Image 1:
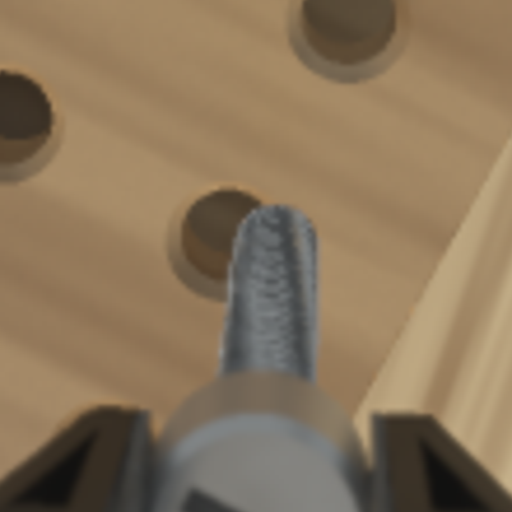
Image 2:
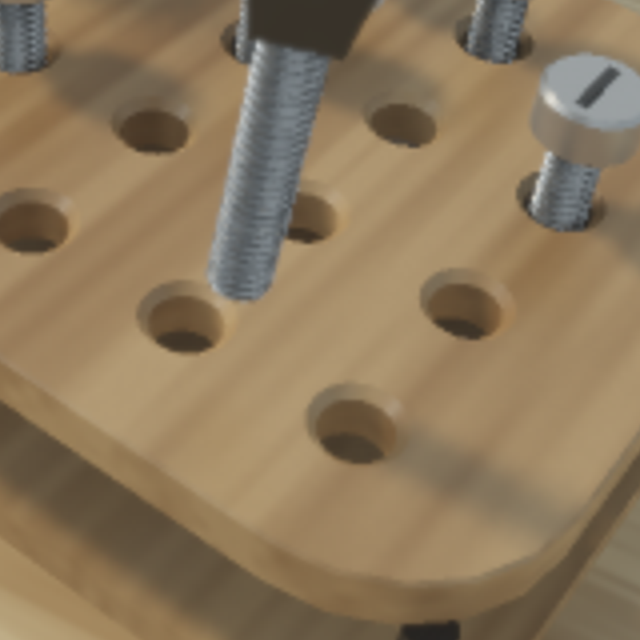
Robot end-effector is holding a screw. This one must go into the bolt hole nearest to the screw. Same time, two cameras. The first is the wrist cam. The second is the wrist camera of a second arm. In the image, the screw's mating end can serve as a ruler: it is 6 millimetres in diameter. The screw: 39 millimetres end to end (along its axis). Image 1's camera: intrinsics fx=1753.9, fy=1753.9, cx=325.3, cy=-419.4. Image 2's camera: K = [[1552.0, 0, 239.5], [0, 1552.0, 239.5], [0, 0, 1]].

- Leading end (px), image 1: (277, 243)
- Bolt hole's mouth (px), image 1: (227, 241)
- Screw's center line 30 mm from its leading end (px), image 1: (261, 450)
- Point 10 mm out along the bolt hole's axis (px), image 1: (219, 303)
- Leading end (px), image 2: (239, 279)
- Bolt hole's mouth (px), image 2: (187, 316)
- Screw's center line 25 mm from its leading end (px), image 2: (291, 59)
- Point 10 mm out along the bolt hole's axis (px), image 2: (194, 242)
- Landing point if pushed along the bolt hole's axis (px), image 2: (228, 357)
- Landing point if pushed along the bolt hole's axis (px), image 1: (281, 183)
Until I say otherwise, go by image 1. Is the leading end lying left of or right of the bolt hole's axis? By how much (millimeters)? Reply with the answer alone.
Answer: Right, 3.6 mm
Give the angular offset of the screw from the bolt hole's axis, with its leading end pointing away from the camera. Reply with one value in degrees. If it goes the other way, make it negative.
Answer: 4
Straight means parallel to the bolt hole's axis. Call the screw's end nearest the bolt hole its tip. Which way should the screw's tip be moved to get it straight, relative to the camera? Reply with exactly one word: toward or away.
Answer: toward
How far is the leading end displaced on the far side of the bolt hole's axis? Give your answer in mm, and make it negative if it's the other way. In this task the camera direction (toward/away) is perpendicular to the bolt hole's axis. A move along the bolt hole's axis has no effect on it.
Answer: -5.0
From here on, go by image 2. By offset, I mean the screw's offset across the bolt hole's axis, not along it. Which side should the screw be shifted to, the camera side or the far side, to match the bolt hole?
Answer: The far side, 4.5 mm.
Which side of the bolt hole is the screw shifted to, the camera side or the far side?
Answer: The camera side, 4.5 mm.
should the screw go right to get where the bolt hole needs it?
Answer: no
